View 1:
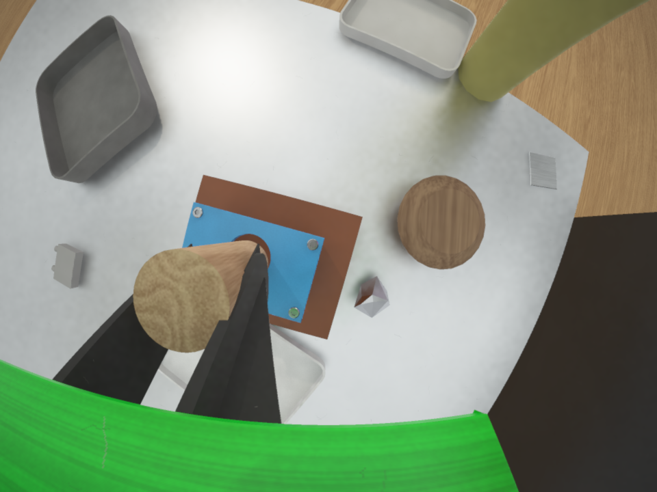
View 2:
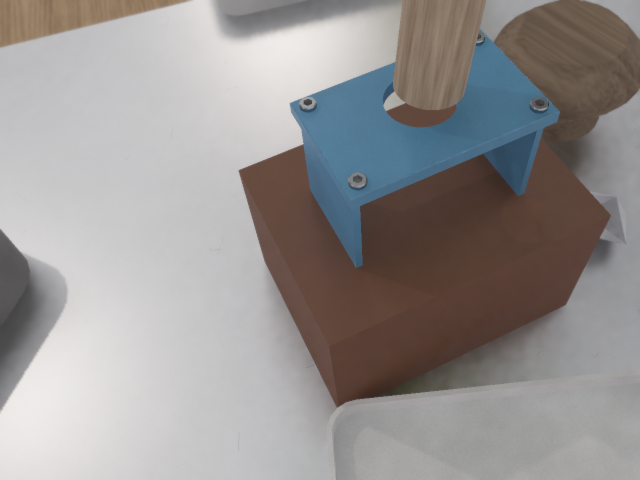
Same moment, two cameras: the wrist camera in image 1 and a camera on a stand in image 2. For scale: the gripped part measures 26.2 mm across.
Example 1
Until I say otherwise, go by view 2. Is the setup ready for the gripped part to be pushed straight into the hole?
No. Swing the gripped part's back end 4 degrees left and 4 degrees closer to the camera, pivoting on its tip. Shift the gripped part 2.8 mm left and 1.3 mm farther from the camera. Then push it straight in.
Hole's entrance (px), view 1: [247, 257]
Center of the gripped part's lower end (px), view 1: [245, 263]
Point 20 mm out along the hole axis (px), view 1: [238, 259]
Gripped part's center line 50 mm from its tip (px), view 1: [227, 274]
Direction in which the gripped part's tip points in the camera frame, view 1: [-0.10, -0.04, 0.99]
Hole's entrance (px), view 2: [420, 99]
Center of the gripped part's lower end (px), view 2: [428, 85]
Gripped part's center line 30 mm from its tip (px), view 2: [441, 13]
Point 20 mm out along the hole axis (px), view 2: [423, 58]
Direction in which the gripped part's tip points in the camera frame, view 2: [0.00, 0.60, 0.80]
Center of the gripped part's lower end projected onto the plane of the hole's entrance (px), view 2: [427, 102]
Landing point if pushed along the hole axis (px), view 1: [249, 262]
